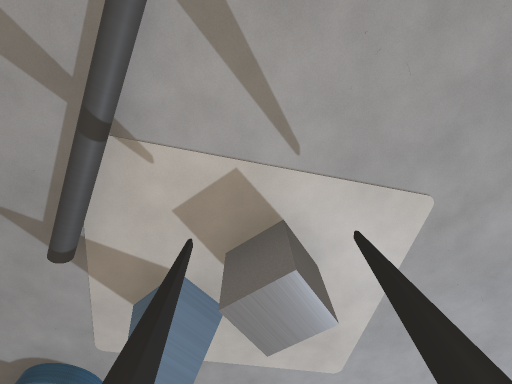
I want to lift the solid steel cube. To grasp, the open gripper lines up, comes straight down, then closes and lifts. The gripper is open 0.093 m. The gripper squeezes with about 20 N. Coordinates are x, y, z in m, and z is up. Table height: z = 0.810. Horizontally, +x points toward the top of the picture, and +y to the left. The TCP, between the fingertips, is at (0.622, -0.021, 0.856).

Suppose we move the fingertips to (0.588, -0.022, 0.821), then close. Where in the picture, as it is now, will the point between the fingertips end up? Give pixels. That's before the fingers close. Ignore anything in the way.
(268, 249)

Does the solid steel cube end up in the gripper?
No

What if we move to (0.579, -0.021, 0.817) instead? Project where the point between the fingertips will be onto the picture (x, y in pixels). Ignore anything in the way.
(267, 256)
